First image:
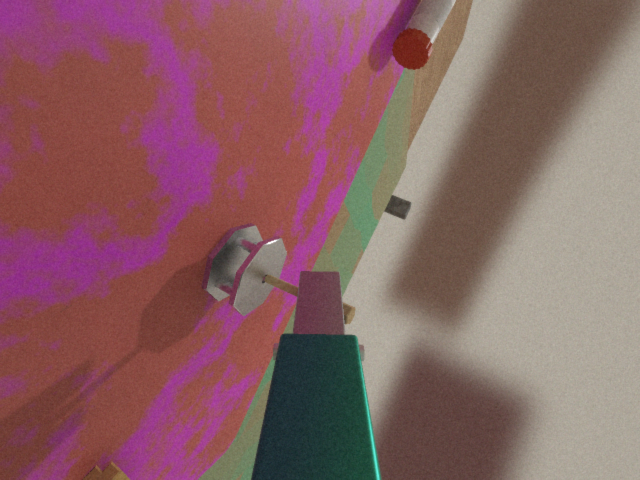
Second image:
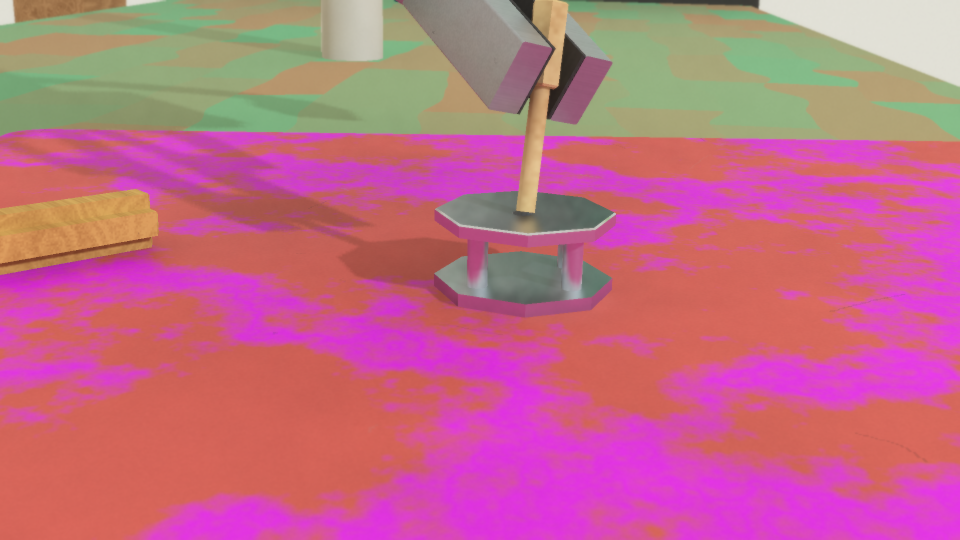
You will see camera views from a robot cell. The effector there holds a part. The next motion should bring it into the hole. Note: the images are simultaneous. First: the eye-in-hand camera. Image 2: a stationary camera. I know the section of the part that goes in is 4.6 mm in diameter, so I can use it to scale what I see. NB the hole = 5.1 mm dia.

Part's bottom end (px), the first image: (267, 278)

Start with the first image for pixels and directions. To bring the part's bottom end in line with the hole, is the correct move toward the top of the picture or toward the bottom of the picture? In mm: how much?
Down, 0.9 mm
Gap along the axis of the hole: 0.7 mm

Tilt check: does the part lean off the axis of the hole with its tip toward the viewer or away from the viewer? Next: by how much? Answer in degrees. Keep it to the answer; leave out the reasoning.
Away, 13°
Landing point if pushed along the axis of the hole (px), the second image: (525, 214)
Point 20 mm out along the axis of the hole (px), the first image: (297, 296)

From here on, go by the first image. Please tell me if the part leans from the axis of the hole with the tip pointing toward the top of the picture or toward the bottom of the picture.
Down

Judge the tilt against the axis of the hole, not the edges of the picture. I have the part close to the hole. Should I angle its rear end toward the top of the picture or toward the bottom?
Bottom
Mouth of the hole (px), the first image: (265, 278)

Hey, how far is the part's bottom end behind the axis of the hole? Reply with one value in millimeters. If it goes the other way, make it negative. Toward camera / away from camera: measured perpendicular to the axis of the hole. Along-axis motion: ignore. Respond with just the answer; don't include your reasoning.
1.0
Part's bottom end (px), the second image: (525, 211)
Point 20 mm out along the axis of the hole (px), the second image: (525, 131)
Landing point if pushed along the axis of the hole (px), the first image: (266, 277)
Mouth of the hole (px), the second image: (522, 213)

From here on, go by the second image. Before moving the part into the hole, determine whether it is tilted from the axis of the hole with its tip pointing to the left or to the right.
Left
